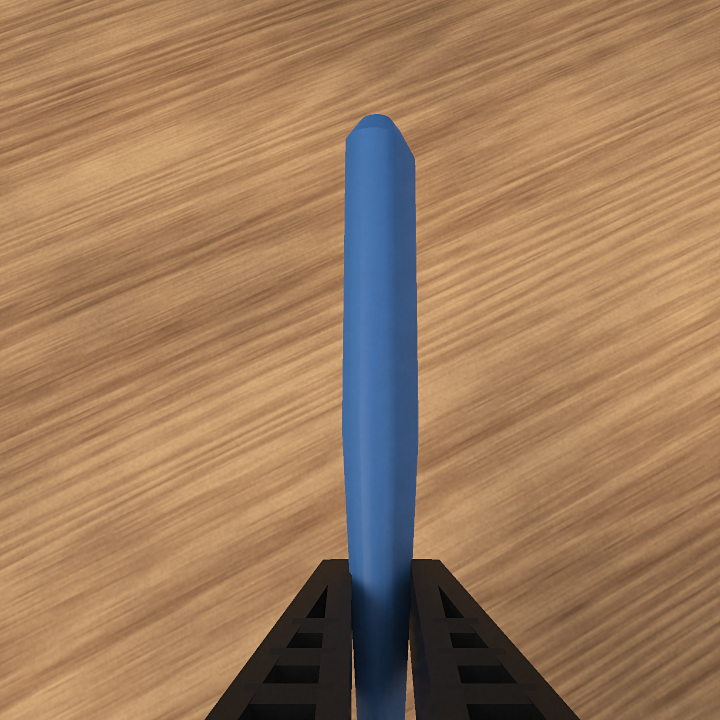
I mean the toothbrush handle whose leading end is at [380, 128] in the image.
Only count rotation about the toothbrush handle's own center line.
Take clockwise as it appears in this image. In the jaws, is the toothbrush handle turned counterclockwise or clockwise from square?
Counterclockwise
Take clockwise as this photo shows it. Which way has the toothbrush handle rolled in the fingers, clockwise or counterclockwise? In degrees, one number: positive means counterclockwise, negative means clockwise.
24
